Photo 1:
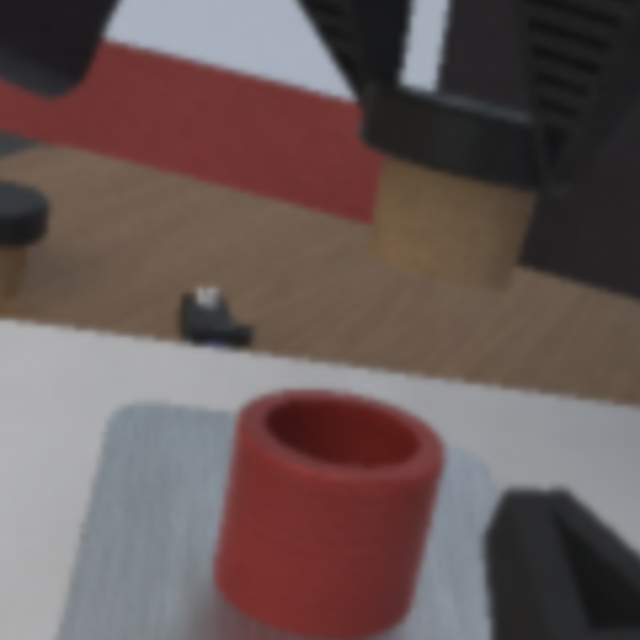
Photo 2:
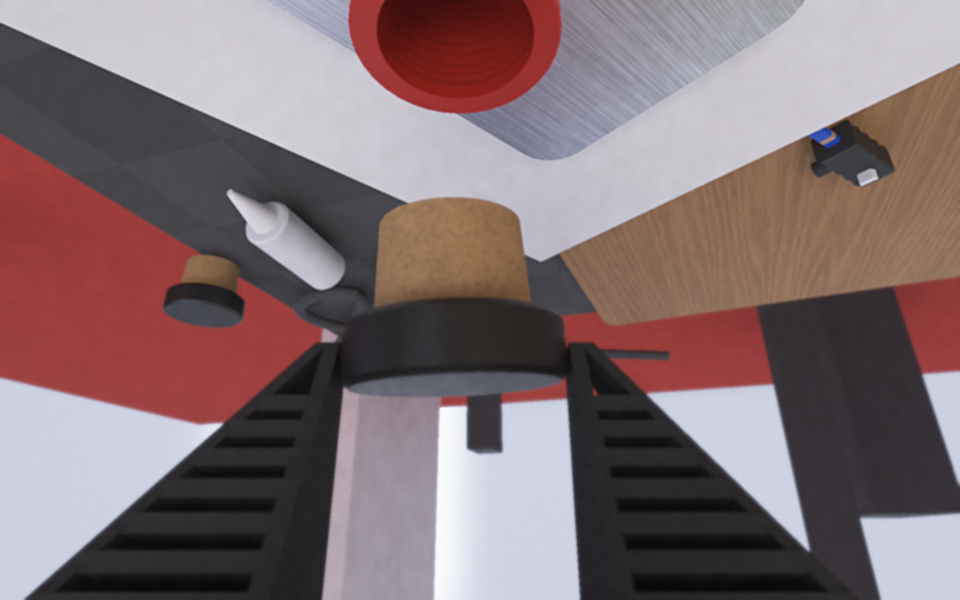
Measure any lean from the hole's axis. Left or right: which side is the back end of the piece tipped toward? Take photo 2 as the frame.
Right
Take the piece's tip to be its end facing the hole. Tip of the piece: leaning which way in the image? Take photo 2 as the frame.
Left
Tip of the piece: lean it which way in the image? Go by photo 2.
Right
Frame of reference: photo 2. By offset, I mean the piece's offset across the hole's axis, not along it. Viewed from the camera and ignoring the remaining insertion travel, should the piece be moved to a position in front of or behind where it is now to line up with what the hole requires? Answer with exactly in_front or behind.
in_front
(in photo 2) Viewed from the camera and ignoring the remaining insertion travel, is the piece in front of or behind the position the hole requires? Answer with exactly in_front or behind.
behind
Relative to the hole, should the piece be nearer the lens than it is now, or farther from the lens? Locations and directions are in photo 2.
Nearer
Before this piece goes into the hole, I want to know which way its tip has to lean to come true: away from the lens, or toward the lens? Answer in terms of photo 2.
Away from the lens
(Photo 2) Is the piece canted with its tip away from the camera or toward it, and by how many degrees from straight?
Tip toward the camera, 8°
